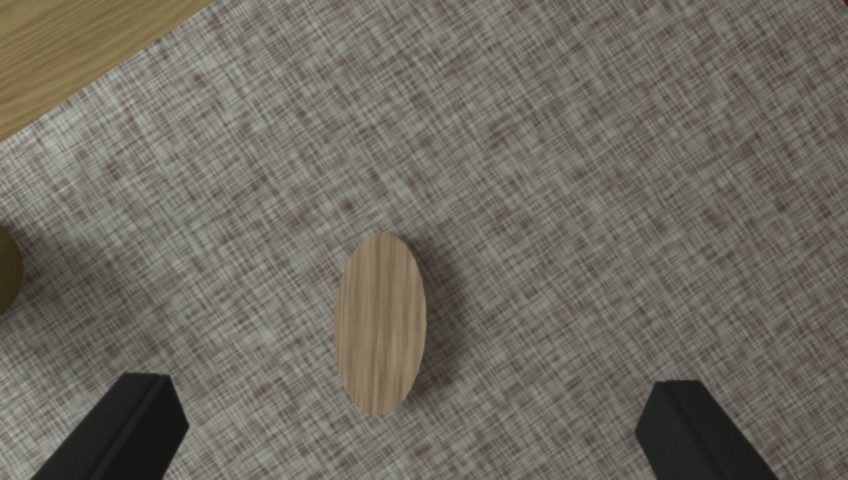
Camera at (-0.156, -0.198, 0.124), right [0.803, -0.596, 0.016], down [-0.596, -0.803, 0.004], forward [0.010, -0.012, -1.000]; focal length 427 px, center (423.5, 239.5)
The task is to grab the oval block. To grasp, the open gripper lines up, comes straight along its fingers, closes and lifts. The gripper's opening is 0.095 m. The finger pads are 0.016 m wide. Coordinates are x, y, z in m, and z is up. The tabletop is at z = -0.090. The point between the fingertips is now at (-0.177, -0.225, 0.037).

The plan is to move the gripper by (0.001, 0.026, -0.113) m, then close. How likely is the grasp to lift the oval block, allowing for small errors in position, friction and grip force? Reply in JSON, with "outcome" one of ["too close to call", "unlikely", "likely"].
{"outcome": "likely"}

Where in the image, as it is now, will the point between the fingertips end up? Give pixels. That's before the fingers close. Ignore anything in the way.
(384, 266)

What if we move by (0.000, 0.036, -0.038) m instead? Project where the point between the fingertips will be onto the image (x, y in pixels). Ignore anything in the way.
(341, 254)

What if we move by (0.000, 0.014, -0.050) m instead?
(389, 309)

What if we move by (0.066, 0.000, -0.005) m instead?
(656, 213)

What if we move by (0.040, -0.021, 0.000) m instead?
(629, 370)
